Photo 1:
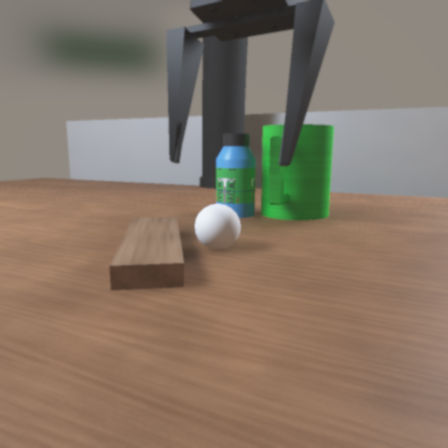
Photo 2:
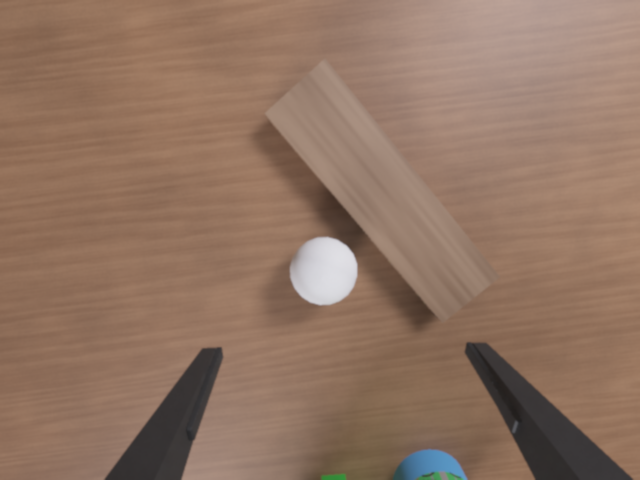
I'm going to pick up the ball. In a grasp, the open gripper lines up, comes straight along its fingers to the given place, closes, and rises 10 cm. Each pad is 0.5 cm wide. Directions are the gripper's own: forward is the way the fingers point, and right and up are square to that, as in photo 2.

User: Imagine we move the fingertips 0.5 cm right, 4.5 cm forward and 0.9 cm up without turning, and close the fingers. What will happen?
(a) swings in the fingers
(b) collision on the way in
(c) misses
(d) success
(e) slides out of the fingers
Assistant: d

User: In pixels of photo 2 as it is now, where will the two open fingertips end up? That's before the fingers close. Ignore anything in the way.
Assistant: (254, 268) and (437, 265)

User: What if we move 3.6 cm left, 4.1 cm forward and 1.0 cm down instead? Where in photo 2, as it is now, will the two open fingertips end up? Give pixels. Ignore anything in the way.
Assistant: (171, 308) and (351, 304)

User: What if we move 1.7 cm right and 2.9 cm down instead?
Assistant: (276, 409) and (496, 404)

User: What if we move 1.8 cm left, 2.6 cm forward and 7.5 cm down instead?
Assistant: (218, 432) and (385, 428)

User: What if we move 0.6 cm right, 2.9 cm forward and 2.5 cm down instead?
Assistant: (257, 349) and (441, 346)

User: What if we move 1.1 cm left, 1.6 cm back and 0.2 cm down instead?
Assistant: (176, 393) and (451, 387)
